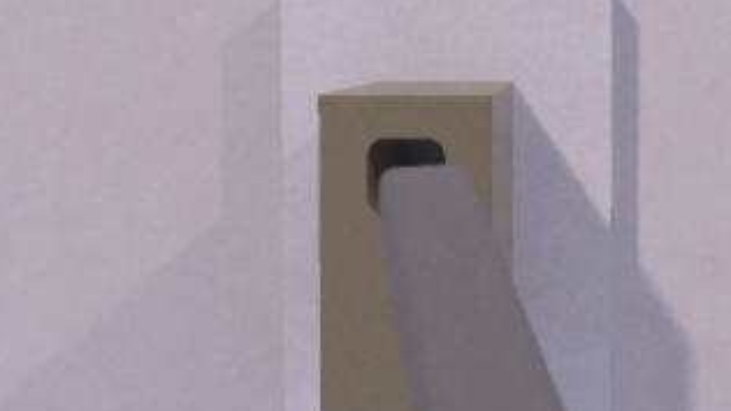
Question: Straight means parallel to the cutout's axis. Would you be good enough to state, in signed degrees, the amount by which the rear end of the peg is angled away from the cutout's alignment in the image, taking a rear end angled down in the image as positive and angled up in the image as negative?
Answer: +12.7°
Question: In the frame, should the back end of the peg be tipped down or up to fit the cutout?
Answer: up
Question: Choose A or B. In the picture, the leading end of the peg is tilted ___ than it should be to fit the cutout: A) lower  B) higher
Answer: B
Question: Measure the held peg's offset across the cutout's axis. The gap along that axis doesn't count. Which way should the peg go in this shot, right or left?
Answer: It should go left.
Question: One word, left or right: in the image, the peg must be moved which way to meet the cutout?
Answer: left
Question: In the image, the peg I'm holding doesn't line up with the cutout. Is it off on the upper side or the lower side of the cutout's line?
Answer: upper
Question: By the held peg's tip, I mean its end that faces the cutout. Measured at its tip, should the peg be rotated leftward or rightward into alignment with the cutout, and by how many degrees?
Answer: Rightward, 12.7°
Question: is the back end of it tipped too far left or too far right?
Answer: right
